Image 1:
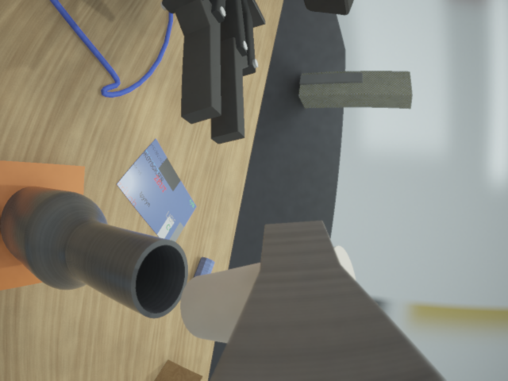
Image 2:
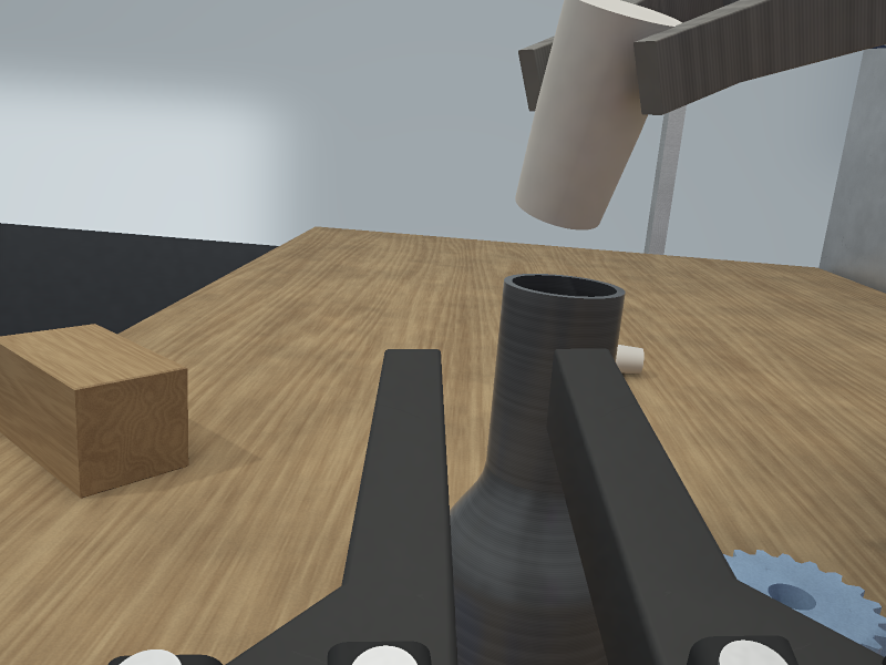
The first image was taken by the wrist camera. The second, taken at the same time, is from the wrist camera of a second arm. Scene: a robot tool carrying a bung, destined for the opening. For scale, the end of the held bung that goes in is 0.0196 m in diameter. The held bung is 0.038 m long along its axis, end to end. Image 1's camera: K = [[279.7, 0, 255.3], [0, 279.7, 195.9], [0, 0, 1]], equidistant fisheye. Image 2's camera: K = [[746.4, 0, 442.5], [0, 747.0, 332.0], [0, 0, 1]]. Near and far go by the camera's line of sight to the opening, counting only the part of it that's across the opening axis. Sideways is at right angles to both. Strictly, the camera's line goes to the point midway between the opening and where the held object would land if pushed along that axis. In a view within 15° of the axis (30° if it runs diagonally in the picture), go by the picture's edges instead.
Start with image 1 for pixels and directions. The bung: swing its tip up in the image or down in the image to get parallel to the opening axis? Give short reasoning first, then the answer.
Tip at (204,307)
10 mm back along its center line: (234,306)
If it were straight, that would be at (237,317)
The difference has a component of 9.7 px up in the image
At about 3.97 px/mm, that's 9.7 / 3.97 = 2.4 mm
Its tail end leans asin(2.4 / 10) = 14° that way, so its tip points down in the image
Answer: up
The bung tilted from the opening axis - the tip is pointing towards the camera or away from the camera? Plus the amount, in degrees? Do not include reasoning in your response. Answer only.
14 deg away
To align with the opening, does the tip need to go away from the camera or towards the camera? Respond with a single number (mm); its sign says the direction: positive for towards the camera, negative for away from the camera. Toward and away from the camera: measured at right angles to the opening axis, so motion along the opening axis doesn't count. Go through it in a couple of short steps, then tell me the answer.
Image 1: tip at (204,307), opening at (162,279)
Image 2: tip at (557,209), opening at (564,285)
Let g be the gap along the axis, d the offset away from image 1's camera, and s the offset downward in image 1
s ≈ 3.4 mm
In image 1 it looks 12.7 mm out along the axis: 0.75 g + 0.66 d - 0.02 s = 12.7
In image 2 it looks -3.0 mm across the axis (right is positive): -1.0 d + 0.09 s = -3.0
Solving: g = 14.1 mm, d = 3.3 mm
Answer: +3.3
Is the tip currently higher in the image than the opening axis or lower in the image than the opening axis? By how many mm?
3.4 mm lower
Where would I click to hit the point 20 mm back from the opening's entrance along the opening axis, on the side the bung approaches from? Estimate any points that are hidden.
(221,298)
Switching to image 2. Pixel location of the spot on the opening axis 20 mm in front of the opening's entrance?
(576,181)
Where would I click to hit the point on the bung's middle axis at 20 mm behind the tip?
(591,109)
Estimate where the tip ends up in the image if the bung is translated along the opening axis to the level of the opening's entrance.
(549,280)
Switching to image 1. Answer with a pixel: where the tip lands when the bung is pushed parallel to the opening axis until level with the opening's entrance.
(165,293)
